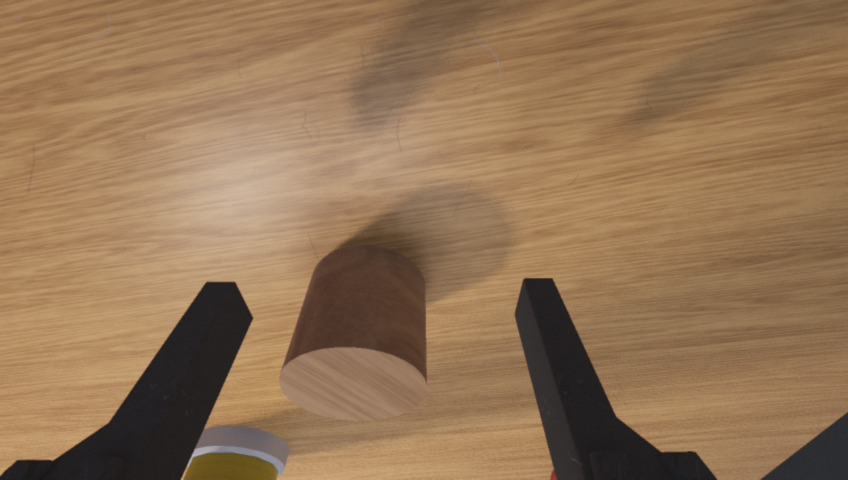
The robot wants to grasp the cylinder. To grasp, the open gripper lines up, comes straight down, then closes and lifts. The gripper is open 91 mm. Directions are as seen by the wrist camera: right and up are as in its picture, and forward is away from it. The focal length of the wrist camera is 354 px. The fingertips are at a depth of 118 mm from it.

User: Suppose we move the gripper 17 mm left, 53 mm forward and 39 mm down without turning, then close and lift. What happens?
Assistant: It's held firmly, and lifts cleanly.

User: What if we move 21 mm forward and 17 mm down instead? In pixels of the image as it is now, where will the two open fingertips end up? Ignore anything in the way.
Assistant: (271, 336) and (504, 333)

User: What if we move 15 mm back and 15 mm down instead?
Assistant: (219, 361) and (532, 357)

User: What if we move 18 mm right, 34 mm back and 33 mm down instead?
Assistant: (247, 465) and (631, 460)
